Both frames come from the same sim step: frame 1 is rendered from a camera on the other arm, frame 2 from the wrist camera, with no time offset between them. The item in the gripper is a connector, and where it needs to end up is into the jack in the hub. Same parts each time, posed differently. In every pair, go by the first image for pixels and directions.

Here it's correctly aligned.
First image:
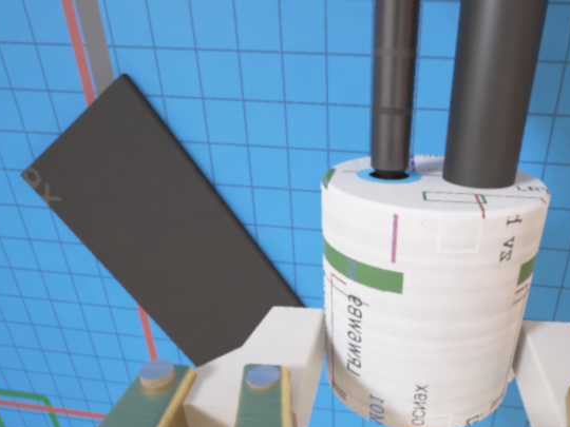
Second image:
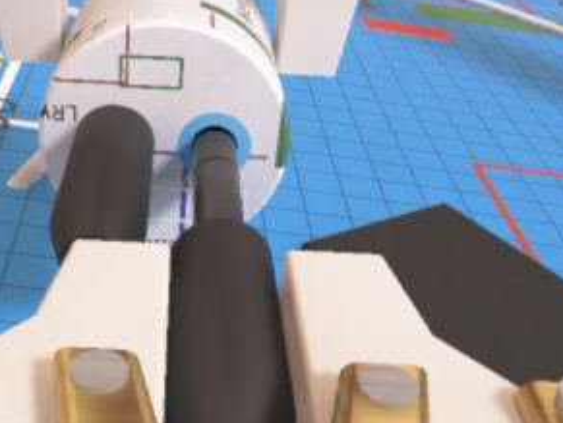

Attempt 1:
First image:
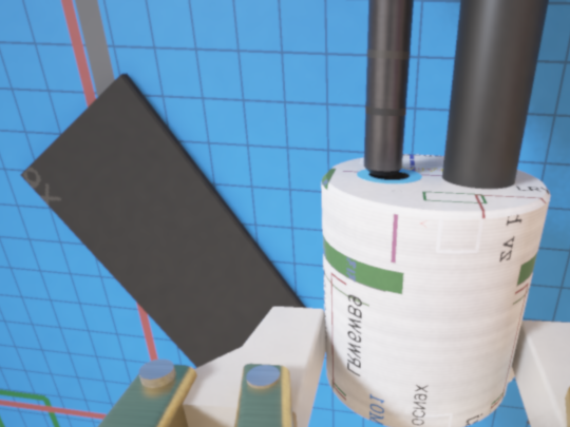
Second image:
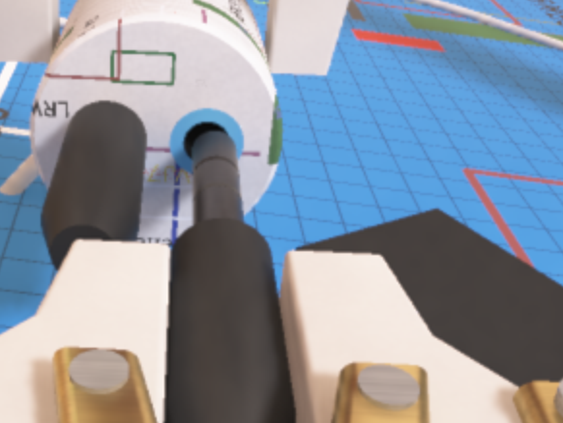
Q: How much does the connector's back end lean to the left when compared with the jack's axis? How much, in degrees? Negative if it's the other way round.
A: -1
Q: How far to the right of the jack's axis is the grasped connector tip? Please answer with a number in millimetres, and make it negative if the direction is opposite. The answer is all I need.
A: -1.1
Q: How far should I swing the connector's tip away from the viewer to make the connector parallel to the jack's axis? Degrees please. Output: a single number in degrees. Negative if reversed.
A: 1
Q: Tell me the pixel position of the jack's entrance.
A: [389, 175]
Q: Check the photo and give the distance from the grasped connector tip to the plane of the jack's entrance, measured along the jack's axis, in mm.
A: 0.2 mm

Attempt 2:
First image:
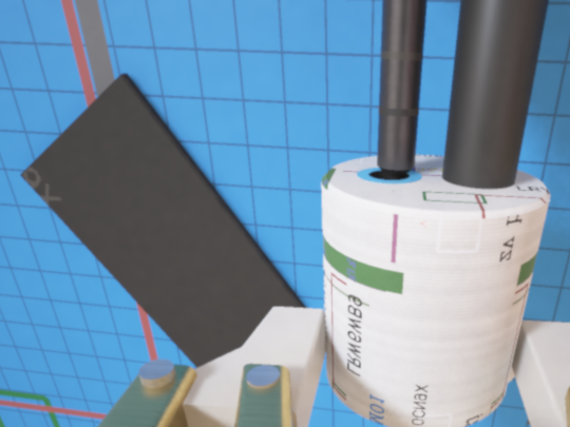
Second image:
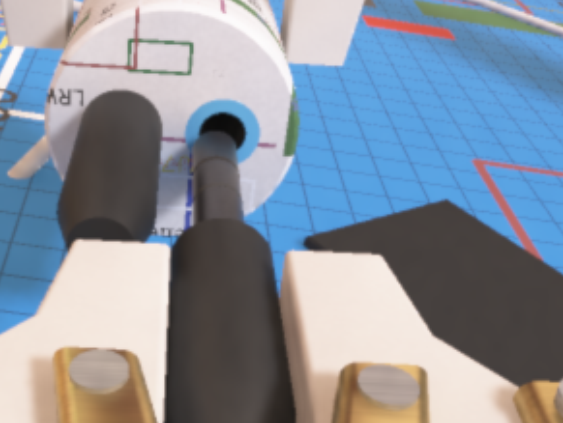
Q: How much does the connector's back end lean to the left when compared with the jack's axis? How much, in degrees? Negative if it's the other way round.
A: 0
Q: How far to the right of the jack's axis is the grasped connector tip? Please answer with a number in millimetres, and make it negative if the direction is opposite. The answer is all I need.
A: 1.0
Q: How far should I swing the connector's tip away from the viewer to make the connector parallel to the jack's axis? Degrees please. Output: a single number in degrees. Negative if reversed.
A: 0
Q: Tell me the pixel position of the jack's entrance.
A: [389, 175]
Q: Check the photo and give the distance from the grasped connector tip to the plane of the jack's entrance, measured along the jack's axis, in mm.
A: 0.1 mm

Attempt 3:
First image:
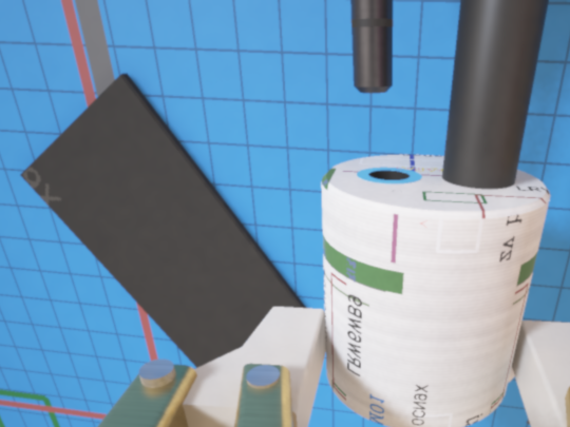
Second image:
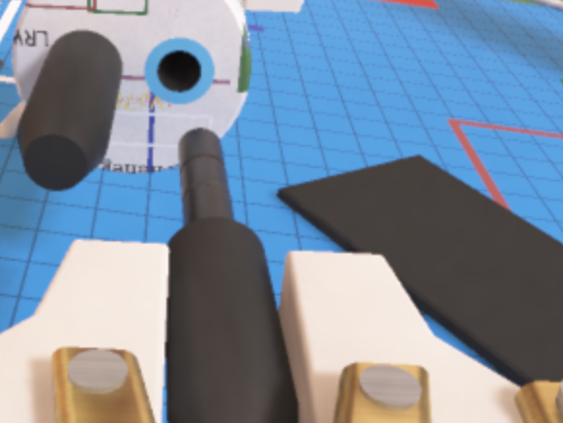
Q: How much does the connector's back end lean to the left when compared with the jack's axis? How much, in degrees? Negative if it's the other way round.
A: 3
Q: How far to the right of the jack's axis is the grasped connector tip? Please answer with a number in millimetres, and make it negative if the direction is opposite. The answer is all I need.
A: -3.1
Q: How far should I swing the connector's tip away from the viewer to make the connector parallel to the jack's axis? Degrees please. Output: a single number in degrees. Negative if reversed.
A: 0
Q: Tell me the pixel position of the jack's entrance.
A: [389, 175]
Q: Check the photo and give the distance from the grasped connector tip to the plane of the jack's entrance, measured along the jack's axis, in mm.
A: 11.7 mm
